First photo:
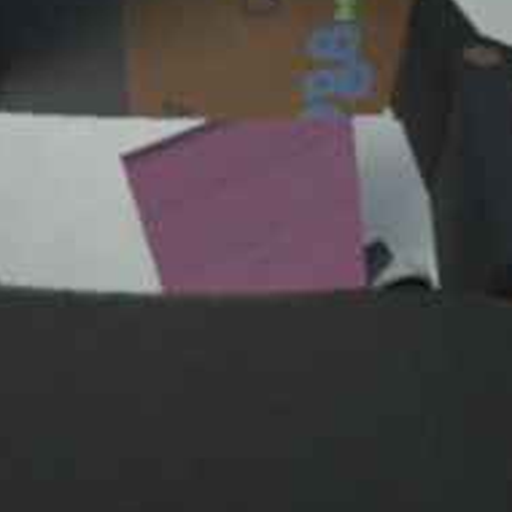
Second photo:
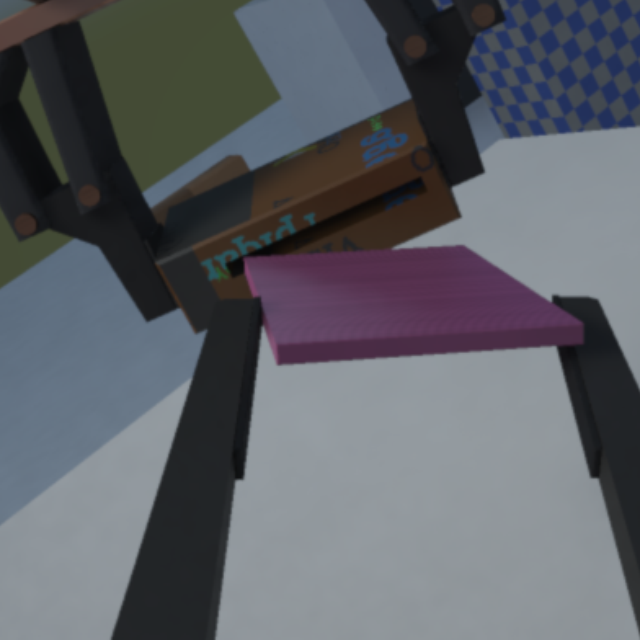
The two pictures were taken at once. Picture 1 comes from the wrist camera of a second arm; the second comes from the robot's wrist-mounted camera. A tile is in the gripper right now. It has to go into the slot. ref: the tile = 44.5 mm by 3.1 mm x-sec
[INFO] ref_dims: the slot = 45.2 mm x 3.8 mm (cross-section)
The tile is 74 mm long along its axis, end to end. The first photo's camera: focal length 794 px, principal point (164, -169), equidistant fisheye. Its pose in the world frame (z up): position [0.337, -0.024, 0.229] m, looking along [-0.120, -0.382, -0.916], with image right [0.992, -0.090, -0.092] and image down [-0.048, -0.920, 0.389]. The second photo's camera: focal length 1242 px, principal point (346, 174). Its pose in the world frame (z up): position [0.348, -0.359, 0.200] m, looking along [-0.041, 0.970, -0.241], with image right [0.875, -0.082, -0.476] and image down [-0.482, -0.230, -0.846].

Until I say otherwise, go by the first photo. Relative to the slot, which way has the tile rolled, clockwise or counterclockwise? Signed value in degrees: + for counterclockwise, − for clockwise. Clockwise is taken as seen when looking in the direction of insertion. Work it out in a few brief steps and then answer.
Across its tip, its midline runs from (120, 159) to (343, 65)
Matched to the slot, that would run from (114, 128) to (361, 92)
So it's rolled about 24° clockwise
So: -24
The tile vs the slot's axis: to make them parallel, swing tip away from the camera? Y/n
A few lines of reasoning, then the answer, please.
Tip at (237, 113)
30 mm back along its center line: (259, 227)
If it were straight, that would be at (229, 209)
The difference has a component of 19.1 px toward the camera
At about 3.97 px/mm, that's 19.1 / 3.97 = 4.8 mm
Its tail end leans asin(4.8 / 30) = 9° that way, so its tip points away from the camera
So: no
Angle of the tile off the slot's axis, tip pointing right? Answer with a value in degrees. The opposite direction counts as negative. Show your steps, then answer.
Tip at (237, 113)
30 mm back along its center line: (259, 227)
If it were straight, that would be at (229, 209)
The difference has a component of 30.4 px right
At about 5.01 px/mm, that's 30.4 / 5.01 = 6.1 mm
Its tail end leans asin(6.1 / 30) = 12° that way, so its tip points left
So: -12
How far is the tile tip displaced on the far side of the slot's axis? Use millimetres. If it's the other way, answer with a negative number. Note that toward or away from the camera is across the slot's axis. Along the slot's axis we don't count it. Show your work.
The first photo: tip at (237, 113), slot at (215, 85)
The second photo: tip at (355, 258), slot at (325, 227)
Let g be the gap along the axis, d the offset away from the first photo's camera, and s the offset to the right in the first photo
s ≈ 4.0 mm
In the first photo it looks 4.8 mm out along the axis: 0.7 g - 0.72 d + 0.02 s = 4.8
In the second photo it looks 6.5 mm out along the axis: 0.38 g + 0.84 d - 0.4 s = 6.5
Solving: g = 11.4 mm, d = 4.5 mm
So: 4.5
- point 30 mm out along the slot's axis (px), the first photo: (210, 193)
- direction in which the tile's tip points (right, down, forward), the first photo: [-0.20, -0.94, -0.28]
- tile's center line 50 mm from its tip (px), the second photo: (401, 309)
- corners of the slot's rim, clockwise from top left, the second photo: (224, 263), (421, 176), (428, 191), (232, 278)
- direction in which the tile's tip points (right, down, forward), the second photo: [-0.14, -0.10, 0.99]
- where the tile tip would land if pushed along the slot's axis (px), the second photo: (352, 236)
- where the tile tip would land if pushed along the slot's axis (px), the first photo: (240, 67)
